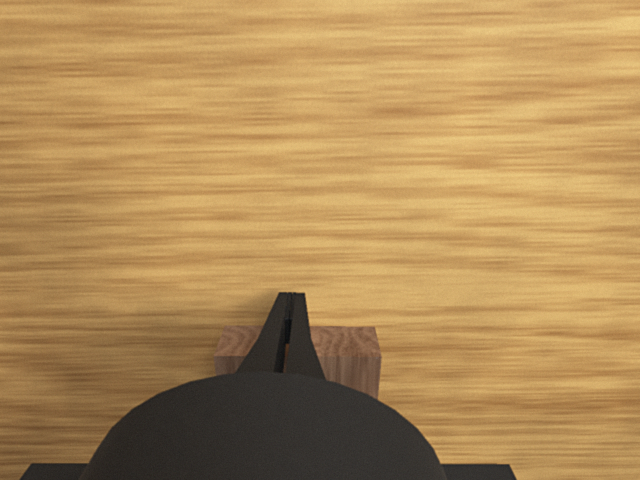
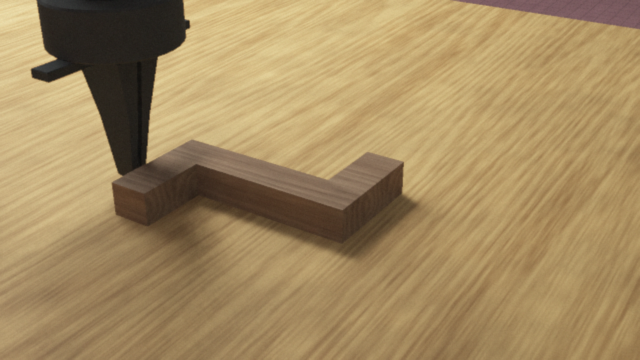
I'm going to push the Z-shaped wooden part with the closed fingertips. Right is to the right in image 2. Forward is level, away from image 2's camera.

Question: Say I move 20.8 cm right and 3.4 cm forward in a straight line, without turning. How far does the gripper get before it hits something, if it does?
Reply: About 1.3 cm
